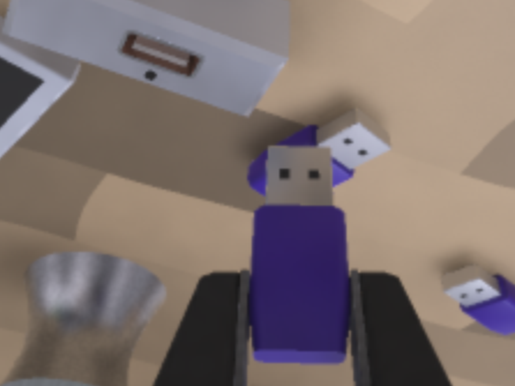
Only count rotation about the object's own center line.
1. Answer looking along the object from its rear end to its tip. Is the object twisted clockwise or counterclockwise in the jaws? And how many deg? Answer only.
0°

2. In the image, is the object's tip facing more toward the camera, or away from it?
away
